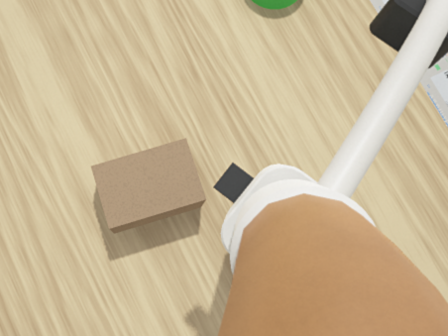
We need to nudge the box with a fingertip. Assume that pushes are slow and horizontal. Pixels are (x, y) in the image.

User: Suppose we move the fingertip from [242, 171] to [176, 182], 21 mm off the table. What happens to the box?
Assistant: It slides along with almost no turn.
